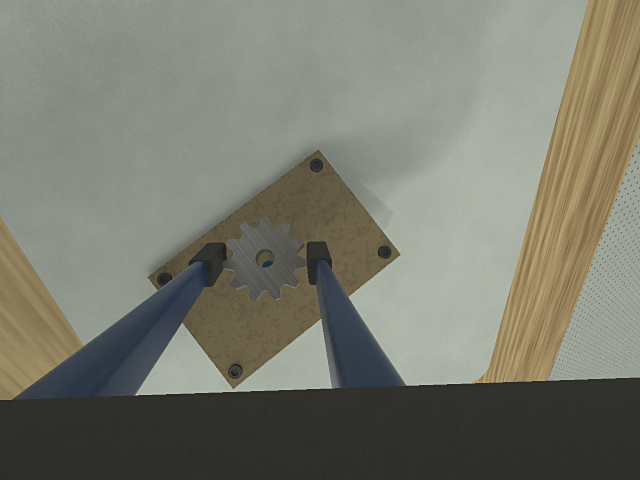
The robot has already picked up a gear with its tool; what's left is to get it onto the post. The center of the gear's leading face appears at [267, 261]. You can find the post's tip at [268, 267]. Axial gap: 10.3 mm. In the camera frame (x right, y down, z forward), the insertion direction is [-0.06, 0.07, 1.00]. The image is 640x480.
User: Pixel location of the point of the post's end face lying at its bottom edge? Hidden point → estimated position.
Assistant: [268, 273]

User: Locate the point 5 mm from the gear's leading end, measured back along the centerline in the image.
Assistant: [265, 259]

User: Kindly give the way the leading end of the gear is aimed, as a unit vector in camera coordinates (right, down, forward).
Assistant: [-0.05, 0.18, 0.98]

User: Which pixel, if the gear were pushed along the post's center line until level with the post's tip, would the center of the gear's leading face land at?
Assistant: [269, 261]

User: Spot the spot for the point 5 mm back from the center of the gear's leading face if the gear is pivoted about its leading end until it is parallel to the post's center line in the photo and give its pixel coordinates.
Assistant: [265, 260]

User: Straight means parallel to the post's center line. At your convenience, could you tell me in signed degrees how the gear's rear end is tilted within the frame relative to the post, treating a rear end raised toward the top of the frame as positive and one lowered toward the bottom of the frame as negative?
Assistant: +6°

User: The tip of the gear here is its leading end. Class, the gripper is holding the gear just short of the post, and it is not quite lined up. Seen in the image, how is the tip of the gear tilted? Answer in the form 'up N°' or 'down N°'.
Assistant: down 6°

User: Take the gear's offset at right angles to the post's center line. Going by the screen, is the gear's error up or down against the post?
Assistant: The error is up on the screen.

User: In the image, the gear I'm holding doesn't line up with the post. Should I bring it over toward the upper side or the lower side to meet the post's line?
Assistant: lower
